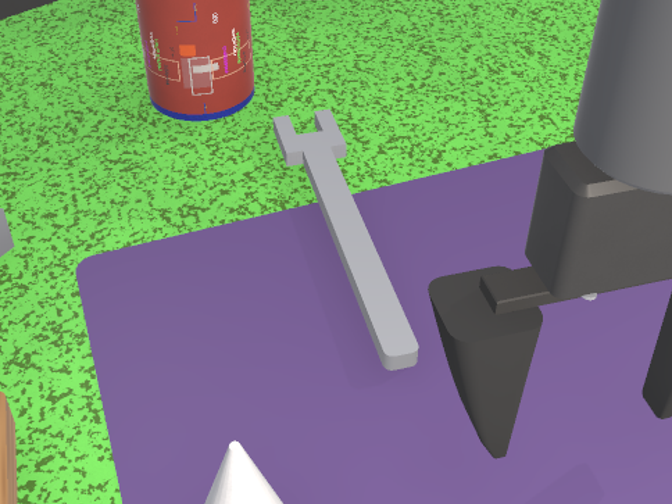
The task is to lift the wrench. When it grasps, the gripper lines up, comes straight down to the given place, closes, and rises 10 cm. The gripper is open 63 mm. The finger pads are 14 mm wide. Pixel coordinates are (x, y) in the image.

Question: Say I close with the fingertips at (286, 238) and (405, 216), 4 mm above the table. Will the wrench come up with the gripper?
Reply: Yes
